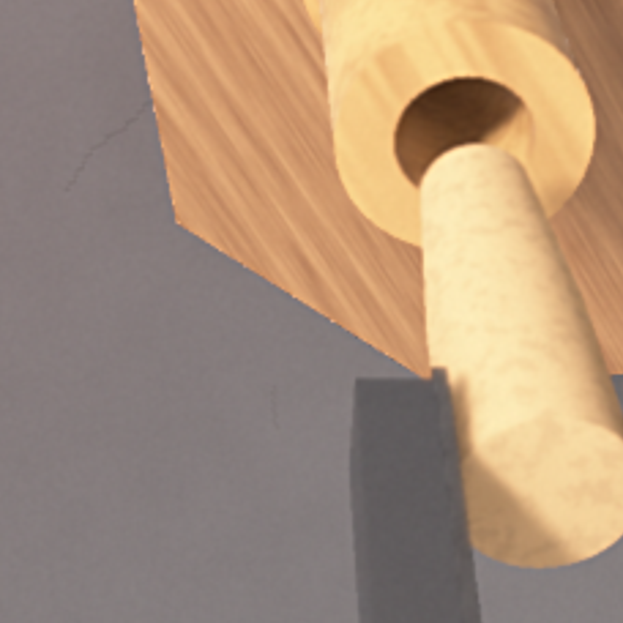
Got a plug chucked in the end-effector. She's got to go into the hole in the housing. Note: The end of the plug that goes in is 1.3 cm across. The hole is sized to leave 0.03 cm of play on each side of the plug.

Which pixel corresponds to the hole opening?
x=464, y=139
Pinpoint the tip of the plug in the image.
x=475, y=193
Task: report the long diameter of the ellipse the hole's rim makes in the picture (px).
143 px
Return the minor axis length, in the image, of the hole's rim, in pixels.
124 px
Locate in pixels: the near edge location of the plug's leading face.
x=464, y=146
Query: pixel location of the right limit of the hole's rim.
x=534, y=123
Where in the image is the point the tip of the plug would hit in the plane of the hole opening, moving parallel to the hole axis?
x=463, y=140
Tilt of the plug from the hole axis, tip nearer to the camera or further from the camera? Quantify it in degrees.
Nearer, 1.3°
